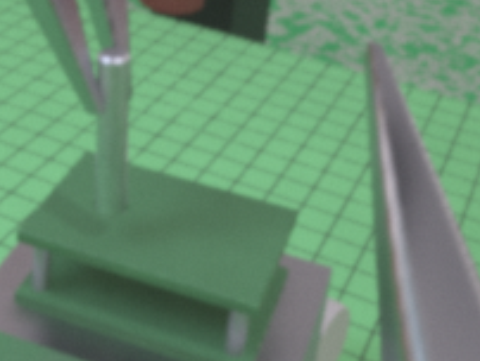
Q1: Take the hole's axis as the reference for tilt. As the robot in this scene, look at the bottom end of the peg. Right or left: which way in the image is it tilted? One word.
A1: right

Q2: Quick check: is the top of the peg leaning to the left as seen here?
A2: Yes.

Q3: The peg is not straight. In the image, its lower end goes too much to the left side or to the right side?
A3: right

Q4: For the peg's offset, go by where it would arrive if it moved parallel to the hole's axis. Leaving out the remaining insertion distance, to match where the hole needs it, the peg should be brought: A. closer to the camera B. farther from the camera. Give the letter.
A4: B

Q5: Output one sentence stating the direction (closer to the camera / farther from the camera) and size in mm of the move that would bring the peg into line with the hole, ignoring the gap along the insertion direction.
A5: Move it 15 mm farther from the camera.
